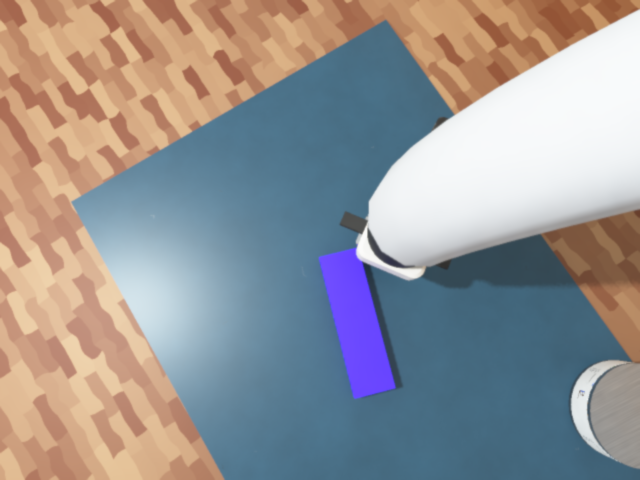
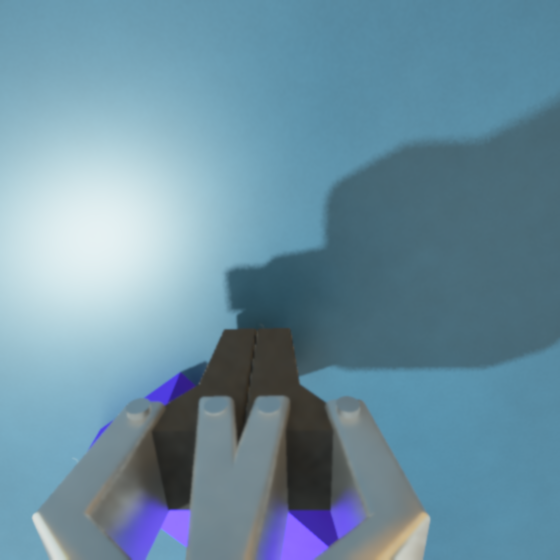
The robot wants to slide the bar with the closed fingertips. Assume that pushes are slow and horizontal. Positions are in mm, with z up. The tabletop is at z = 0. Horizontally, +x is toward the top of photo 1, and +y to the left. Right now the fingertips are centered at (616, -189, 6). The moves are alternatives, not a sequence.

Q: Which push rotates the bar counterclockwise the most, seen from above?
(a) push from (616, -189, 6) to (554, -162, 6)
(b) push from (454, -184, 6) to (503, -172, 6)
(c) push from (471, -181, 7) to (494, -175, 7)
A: (a)

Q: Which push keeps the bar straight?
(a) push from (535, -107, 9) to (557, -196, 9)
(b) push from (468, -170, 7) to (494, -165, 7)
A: (b)

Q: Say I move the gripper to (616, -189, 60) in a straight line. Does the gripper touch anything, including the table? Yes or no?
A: No
